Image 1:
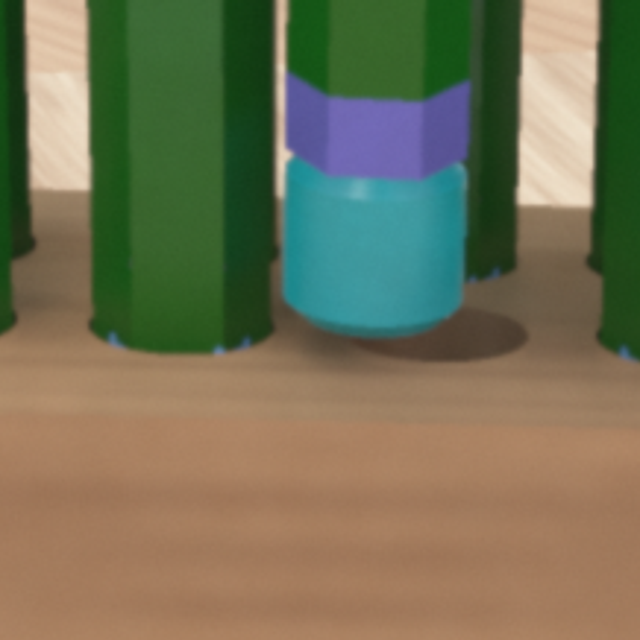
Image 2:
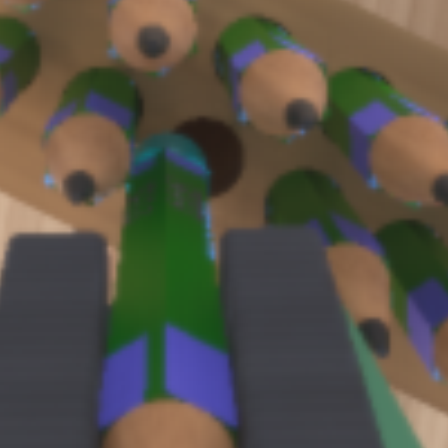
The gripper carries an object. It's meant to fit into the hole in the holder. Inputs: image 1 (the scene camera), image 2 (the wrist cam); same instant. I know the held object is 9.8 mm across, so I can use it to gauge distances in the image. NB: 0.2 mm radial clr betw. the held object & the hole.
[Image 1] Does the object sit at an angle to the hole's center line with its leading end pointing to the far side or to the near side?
far side

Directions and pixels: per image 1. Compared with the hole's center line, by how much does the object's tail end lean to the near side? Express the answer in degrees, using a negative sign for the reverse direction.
2

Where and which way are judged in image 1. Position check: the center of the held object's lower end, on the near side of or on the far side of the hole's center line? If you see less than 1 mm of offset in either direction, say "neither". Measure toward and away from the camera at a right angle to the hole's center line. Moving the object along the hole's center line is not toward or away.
near side

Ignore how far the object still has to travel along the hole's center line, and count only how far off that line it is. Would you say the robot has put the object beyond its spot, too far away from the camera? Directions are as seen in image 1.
No

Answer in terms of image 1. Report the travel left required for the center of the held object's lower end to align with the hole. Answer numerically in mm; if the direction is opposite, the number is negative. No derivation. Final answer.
-3.5
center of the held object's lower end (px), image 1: (372, 312)
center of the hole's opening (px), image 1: (436, 332)
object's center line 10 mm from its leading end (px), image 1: (376, 138)
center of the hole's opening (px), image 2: (203, 158)
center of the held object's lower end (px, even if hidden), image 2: (166, 170)
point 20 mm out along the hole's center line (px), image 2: (211, 194)
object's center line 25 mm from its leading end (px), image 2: (167, 231)
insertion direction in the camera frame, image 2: [0.02, -0.05, 1.00]
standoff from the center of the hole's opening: 2.1 mm
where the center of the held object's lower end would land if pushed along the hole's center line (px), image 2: (166, 167)
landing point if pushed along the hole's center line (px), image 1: (372, 348)
